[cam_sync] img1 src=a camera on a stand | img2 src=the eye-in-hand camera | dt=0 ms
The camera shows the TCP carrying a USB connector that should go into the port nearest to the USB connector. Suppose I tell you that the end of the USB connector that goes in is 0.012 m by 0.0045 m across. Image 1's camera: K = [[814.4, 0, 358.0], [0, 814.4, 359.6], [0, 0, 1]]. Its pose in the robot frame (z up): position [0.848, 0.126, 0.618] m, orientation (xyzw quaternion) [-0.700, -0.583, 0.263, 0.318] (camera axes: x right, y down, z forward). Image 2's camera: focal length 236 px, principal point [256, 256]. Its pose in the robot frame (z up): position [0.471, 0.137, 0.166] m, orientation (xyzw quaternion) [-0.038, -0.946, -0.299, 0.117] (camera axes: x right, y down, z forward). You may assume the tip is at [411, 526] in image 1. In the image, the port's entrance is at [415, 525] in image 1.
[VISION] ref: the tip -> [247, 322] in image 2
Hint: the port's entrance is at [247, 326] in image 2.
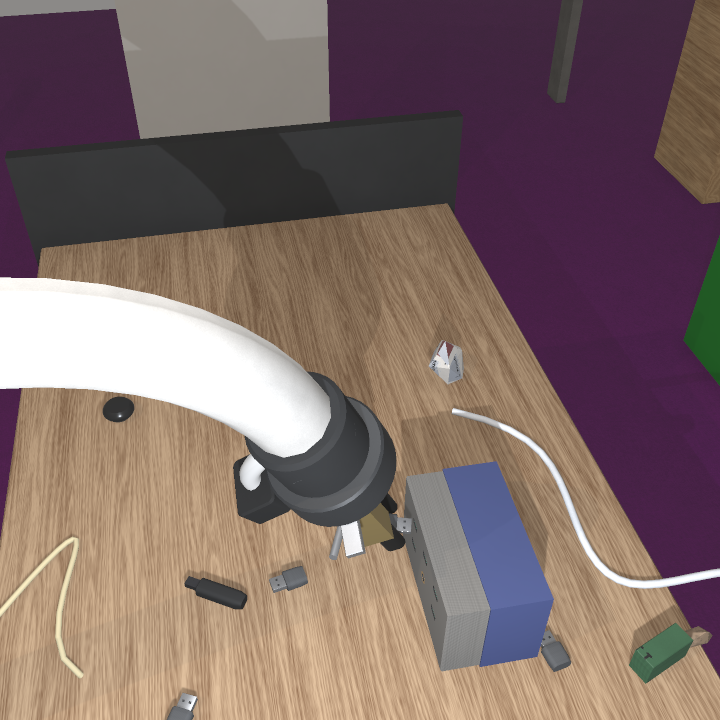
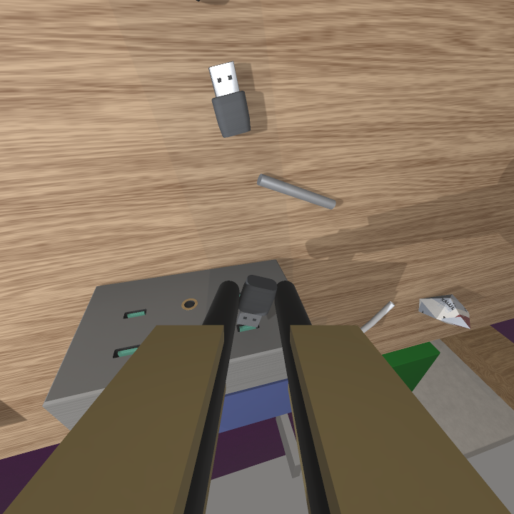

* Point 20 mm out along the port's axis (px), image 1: [391, 529]
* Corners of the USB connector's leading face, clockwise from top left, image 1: [411, 518], [411, 532], [410, 534], [411, 520]
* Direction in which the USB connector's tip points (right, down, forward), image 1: [0.99, 0.08, -0.07]
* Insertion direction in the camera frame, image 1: [0.98, -0.12, 0.14]
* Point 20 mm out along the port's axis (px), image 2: [247, 301]
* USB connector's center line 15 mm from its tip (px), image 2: [254, 303]
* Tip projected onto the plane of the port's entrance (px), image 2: [247, 326]
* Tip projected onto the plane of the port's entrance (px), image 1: [415, 525]
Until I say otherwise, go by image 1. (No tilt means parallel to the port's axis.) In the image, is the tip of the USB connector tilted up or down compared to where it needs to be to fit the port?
down
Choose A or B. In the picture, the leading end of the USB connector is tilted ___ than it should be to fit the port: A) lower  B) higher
A
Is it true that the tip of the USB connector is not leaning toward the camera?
No
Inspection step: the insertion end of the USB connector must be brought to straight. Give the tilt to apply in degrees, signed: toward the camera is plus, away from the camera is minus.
-9°
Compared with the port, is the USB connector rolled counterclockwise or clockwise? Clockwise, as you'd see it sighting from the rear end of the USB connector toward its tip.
Clockwise
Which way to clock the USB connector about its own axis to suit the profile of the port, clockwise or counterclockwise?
Counterclockwise
